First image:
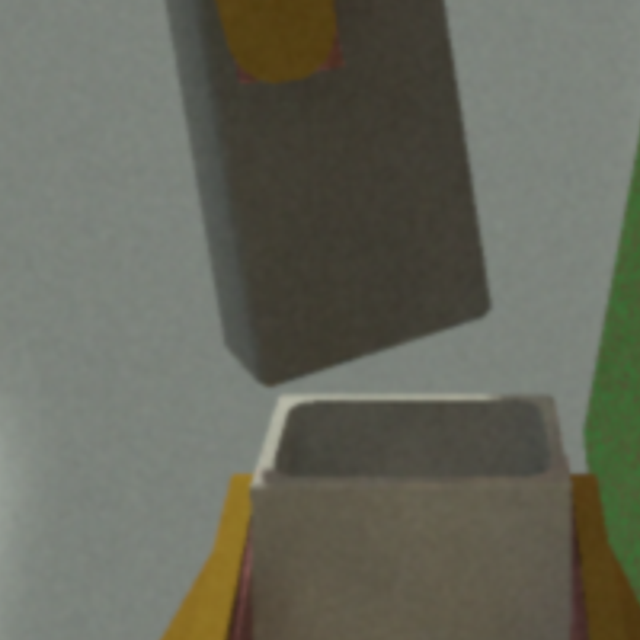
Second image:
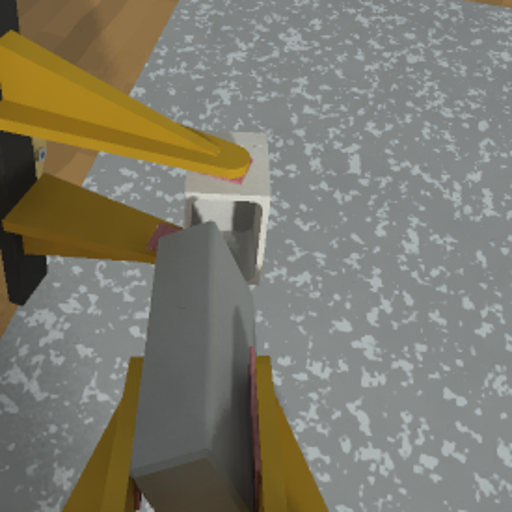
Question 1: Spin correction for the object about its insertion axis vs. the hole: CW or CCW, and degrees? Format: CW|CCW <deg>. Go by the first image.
CW 25
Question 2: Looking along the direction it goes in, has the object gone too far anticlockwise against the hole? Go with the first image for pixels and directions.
Yes
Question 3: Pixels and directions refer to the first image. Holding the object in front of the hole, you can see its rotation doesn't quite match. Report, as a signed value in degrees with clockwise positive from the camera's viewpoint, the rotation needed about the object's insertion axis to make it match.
+25 degrees
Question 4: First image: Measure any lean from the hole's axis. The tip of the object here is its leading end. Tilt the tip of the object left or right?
Left
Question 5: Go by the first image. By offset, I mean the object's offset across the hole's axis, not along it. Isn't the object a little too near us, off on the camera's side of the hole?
Yes
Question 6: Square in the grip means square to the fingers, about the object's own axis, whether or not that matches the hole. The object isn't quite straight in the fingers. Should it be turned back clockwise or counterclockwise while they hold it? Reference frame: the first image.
It should be turned back clockwise, 22 degrees.
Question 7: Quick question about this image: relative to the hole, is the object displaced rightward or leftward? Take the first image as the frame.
It's displaced leftward.
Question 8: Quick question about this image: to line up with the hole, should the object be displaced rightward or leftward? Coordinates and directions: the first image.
It should be displaced rightward.
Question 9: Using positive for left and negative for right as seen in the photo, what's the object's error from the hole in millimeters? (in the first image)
+5.9 mm
